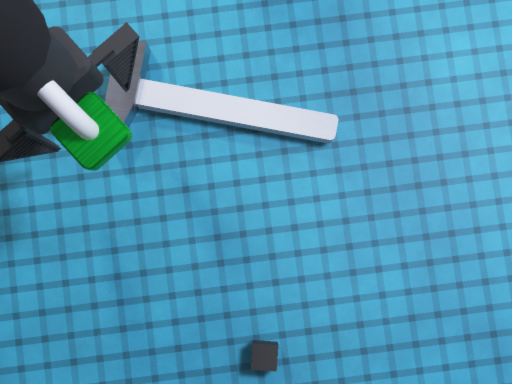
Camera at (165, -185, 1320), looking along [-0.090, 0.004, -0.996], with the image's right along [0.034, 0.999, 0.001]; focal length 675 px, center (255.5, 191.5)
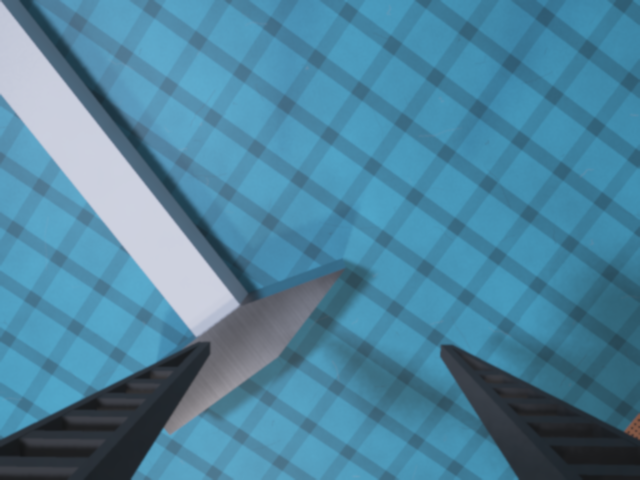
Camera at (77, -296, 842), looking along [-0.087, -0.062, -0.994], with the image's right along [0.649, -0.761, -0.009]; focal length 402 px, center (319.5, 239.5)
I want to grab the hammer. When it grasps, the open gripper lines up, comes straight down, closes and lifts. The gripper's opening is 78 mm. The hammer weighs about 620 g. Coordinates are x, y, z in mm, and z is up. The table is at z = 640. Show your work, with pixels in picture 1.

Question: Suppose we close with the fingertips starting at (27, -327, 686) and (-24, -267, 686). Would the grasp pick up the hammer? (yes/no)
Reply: Open fingertips: (101, 111) and (162, 58)
Their height above the table: 46 mm
Way in: clear.
Between the pads: nothing. They close 17 mm short of it.
Answer: no
